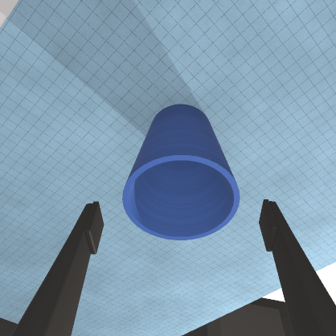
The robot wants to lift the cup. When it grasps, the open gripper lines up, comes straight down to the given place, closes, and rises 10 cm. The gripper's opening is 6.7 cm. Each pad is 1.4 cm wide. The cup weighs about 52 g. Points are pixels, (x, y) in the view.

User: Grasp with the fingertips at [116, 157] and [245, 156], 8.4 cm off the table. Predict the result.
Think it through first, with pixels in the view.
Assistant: Way in: clear.
Between the pads: nothing. They close 0.3 cm short of it.
Answer: The fingers miss it, and close on air.
